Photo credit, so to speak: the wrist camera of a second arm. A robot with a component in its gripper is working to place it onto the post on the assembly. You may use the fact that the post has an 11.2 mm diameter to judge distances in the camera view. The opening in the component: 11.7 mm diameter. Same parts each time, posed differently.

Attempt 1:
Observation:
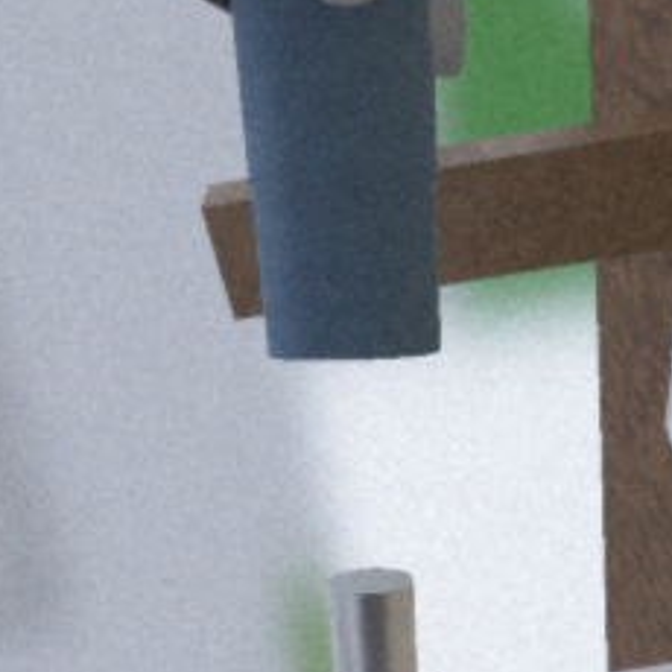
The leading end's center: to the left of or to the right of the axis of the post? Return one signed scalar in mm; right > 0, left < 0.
0
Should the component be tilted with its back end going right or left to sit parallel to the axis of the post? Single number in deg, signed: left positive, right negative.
0
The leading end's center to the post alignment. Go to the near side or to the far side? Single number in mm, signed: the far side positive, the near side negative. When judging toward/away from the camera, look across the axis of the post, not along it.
0

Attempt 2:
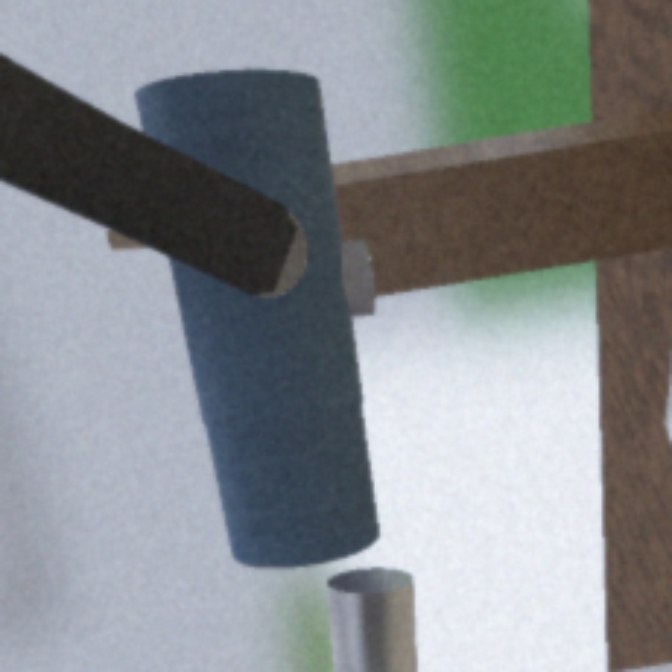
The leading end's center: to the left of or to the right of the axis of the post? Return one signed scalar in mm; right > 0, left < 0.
-8
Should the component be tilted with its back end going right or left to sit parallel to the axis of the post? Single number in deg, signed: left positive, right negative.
-4
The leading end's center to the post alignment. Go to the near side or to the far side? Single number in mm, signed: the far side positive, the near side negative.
-10

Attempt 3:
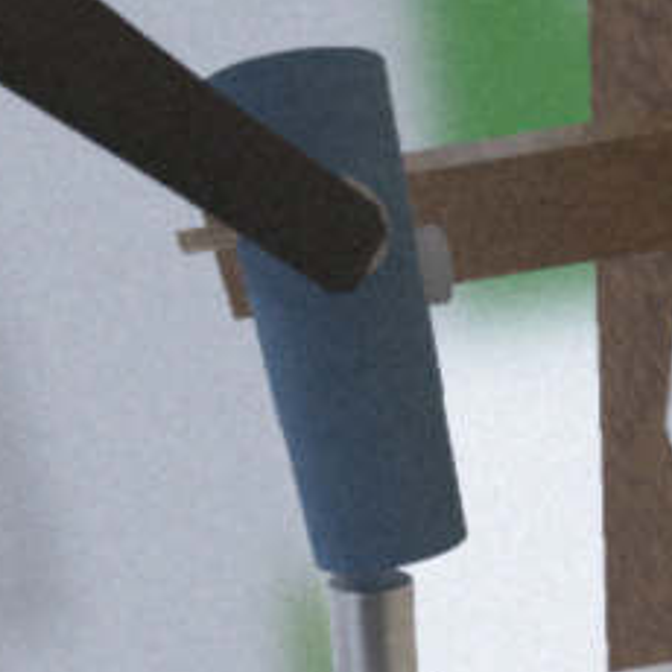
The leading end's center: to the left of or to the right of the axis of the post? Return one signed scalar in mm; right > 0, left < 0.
3
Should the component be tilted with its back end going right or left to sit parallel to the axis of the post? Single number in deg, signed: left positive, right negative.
-8
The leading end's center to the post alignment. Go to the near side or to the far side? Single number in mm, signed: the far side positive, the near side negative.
-2

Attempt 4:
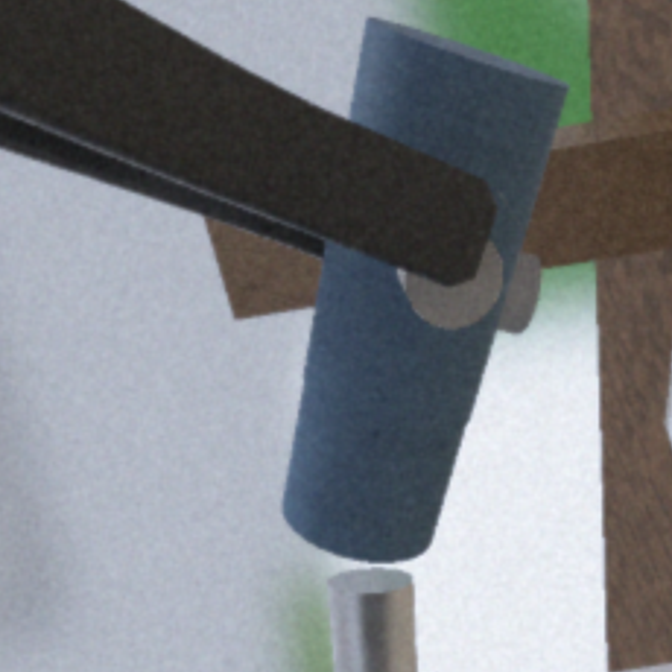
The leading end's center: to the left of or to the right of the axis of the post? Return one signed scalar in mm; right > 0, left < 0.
-1
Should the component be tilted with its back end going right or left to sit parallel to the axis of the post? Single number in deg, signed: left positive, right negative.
15
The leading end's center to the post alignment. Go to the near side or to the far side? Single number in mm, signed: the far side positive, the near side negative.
-5

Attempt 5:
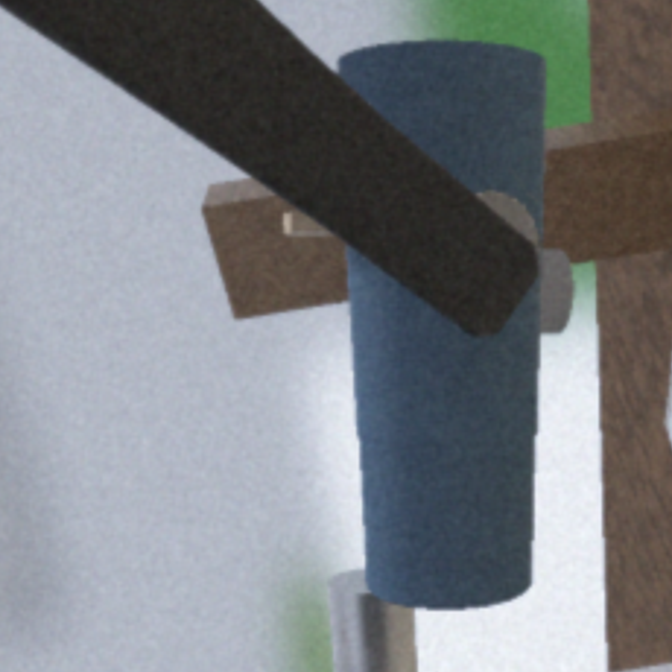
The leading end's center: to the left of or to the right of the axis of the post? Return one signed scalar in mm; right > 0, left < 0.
10
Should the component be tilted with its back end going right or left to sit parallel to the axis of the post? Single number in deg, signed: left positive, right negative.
1
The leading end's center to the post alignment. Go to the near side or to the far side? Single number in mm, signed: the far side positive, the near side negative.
8

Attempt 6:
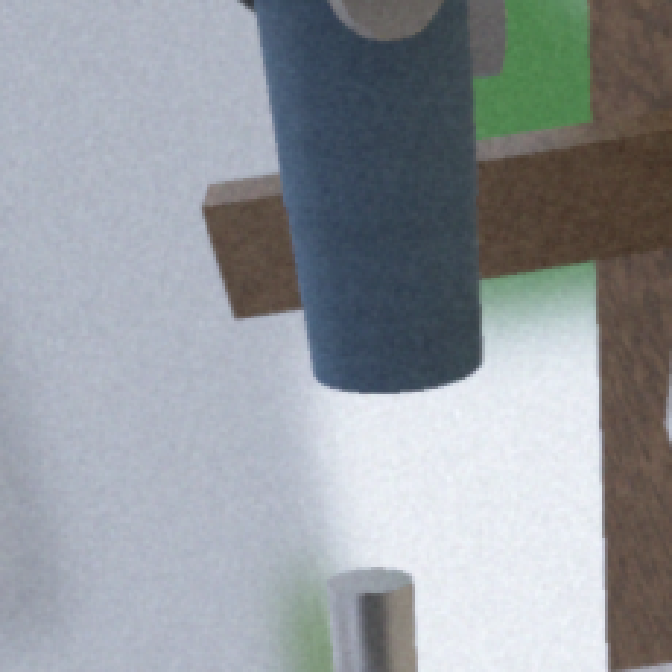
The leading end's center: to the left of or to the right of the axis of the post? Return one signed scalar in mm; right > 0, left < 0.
5
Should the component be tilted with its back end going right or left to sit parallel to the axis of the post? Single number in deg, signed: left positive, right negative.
-3
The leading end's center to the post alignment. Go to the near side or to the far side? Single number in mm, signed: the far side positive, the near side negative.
1

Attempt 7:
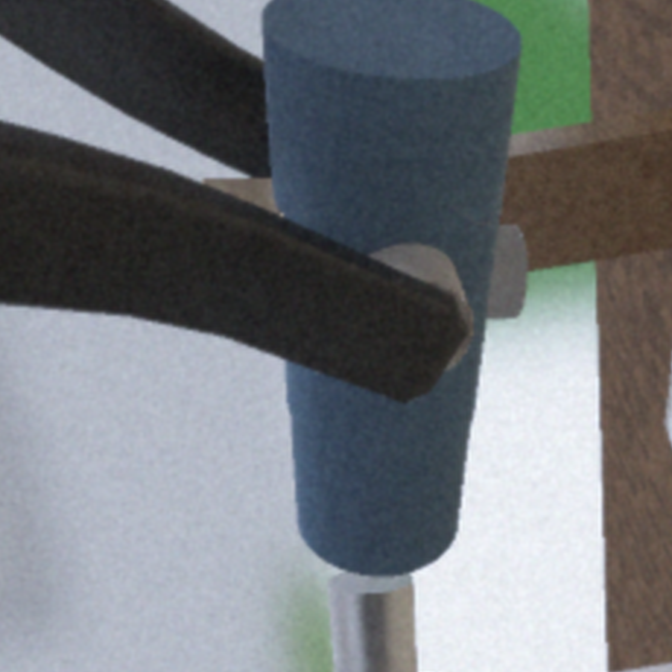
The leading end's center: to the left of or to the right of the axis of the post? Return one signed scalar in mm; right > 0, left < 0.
1
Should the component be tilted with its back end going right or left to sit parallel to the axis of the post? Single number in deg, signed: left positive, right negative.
4
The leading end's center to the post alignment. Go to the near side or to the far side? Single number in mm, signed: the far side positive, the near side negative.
0
